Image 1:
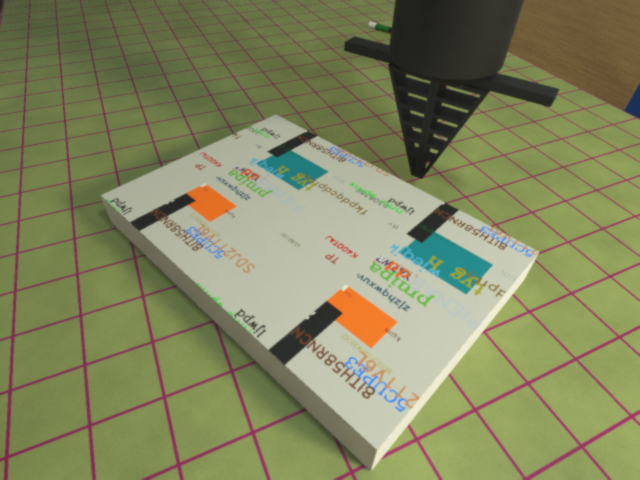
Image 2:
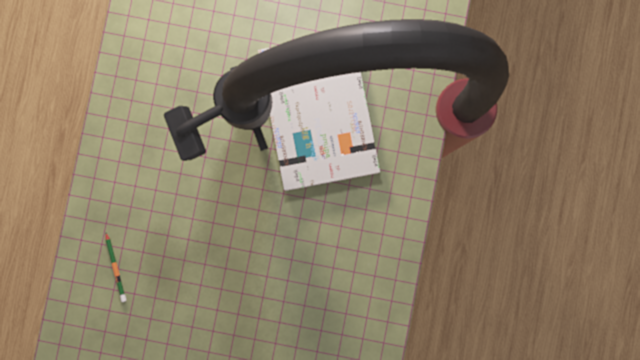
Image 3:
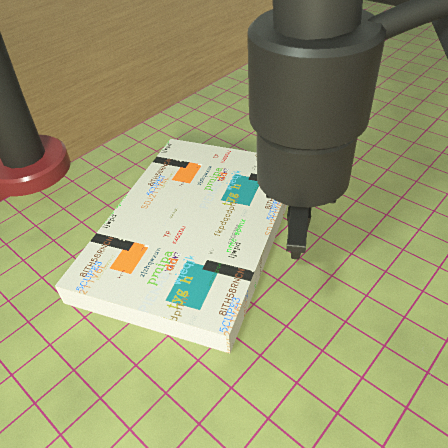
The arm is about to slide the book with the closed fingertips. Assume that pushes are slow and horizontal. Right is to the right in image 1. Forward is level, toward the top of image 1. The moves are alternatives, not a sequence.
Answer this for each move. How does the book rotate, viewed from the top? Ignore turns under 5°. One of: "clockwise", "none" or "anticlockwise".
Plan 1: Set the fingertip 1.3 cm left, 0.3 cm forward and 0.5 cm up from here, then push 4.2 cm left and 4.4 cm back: none
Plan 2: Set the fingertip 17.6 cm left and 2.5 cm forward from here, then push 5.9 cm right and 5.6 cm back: none
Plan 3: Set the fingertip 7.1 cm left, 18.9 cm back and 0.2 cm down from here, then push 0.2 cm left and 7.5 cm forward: anticlockwise
